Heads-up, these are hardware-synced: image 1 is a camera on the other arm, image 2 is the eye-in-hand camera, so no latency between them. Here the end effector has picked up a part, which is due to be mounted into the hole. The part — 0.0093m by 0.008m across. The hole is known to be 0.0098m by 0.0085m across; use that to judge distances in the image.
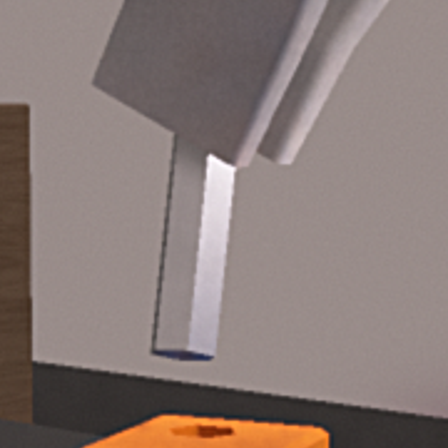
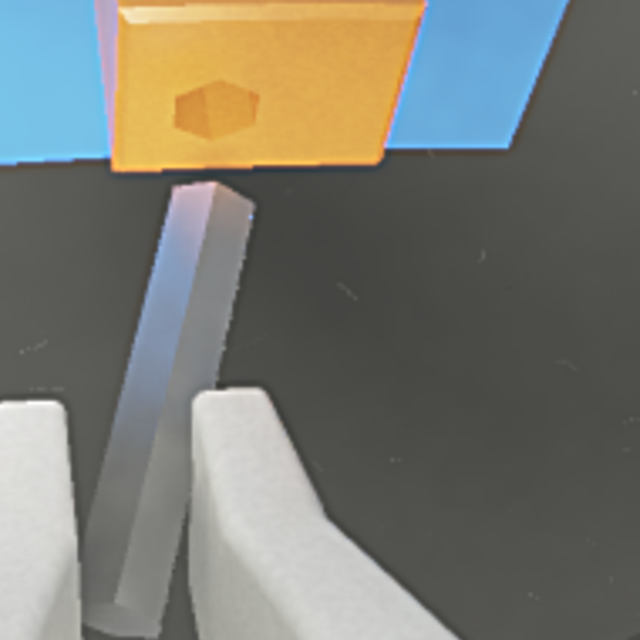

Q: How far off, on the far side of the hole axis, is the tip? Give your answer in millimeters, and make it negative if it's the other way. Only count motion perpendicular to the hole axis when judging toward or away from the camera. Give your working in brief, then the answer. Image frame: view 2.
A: View 2: tip at [212, 208], hole at [216, 111]
View 1: tip at [182, 355], hole at [202, 431]
Let g be the gap along the axis, d the offset away from view 2's camera, and s the offset to the right in view 2
s ≈ -1.9 mm
In view 2 it looks 9.6 mm out along the axis: 0.77 g + 0.64 d + 0.01 s = 9.6
In view 1 it looks -2.9 mm across the axis (right is positive): -0.98 d - 0.19 s = -2.9
Solving: g = 9.7 mm, d = 3.3 mm
Answer: 3.3
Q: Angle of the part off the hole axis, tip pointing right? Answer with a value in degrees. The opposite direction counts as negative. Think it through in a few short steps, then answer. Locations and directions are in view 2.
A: Tip at [212, 208]
30 mm back along its center line: [148, 477]
If it were straight, that would be at [251, 481]
The difference has a component of 101.5 px left
At about 11.19 px/mm, that's 101.5 / 11.19 = 9.1 mm
Its back end leans asin(9.1 / 30) = 18° that way, so its tip points right
Answer: 18
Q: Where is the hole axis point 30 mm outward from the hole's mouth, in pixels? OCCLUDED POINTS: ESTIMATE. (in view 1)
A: [207, 200]
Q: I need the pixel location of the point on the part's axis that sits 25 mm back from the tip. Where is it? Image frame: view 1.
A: [202, 169]
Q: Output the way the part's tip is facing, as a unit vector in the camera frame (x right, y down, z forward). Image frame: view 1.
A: [-0.11, 0.99, -0.02]
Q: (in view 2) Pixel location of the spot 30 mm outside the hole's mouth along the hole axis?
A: [256, 366]
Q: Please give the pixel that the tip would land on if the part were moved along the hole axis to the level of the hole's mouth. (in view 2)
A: [200, 133]
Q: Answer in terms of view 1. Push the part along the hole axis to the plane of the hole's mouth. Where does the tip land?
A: [181, 427]
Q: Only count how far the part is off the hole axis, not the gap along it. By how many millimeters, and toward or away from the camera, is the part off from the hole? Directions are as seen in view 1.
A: 2.5 mm away from the camera.
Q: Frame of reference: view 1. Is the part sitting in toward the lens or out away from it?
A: out
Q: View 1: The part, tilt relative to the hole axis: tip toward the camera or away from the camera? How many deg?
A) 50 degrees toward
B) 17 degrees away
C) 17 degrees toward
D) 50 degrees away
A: C
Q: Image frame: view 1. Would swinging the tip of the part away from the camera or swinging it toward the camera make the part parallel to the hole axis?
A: Away
